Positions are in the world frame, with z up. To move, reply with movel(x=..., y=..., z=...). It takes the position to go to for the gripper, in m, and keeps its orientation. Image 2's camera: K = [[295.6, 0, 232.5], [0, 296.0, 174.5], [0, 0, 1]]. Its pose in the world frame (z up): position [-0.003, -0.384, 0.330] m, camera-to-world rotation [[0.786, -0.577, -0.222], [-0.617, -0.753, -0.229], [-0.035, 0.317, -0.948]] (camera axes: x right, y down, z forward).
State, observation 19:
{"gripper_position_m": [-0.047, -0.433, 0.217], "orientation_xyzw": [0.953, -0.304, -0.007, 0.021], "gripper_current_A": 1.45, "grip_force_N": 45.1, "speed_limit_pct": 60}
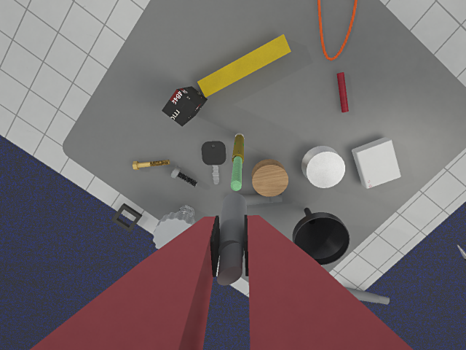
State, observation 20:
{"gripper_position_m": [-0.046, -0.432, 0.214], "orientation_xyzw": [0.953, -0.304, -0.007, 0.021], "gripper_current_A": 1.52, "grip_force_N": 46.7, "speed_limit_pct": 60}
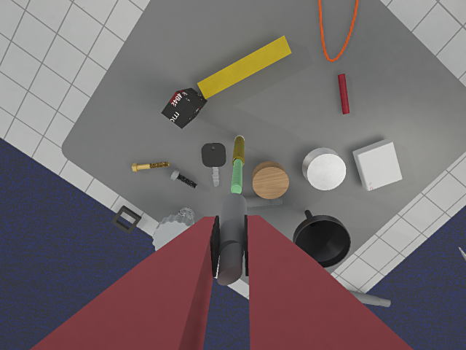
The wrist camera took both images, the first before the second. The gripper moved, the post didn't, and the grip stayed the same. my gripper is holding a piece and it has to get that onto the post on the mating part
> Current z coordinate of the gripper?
0.214 m
